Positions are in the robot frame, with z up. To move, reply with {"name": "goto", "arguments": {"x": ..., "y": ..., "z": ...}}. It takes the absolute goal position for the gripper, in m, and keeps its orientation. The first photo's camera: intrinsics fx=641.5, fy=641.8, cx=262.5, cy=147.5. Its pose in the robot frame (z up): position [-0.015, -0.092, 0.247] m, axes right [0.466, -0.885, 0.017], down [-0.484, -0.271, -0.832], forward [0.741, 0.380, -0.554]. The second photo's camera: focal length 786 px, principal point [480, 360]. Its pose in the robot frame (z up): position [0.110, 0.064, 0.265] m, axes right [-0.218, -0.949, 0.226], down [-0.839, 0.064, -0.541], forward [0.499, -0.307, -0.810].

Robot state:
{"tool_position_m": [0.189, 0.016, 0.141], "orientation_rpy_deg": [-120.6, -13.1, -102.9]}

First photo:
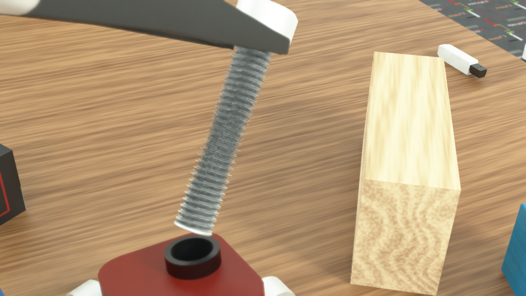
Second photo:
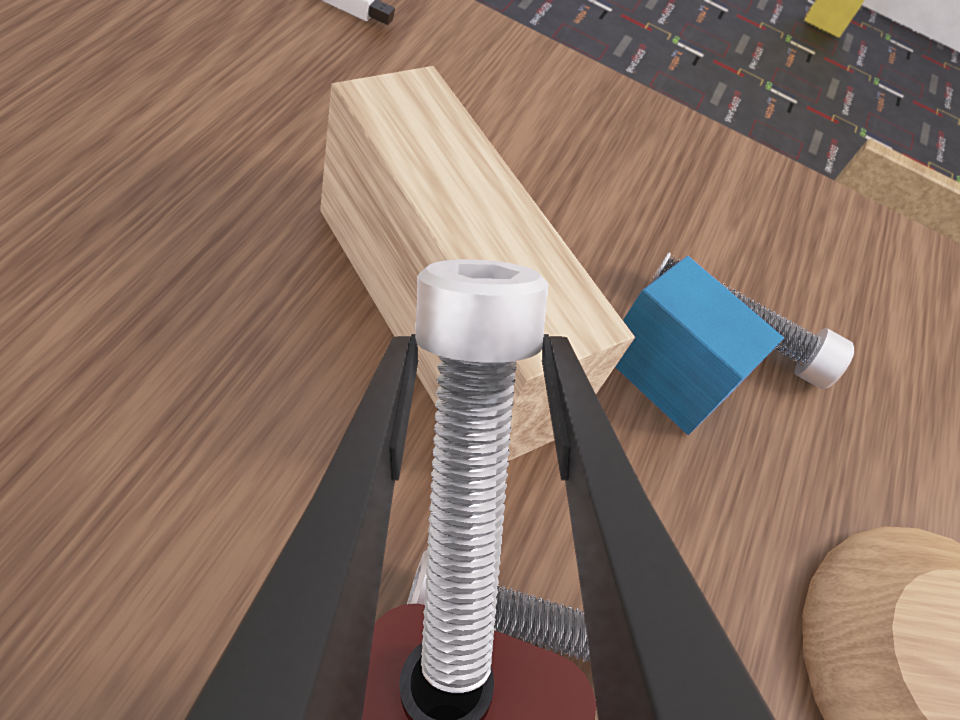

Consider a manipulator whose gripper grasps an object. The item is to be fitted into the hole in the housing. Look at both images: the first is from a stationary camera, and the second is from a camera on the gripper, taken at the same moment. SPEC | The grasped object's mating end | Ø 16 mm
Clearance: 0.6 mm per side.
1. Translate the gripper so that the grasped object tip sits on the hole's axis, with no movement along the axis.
{"name": "goto", "arguments": {"x": 0.189, "y": 0.018, "z": 0.141}}

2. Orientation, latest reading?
[-120.6, -13.1, -102.9]
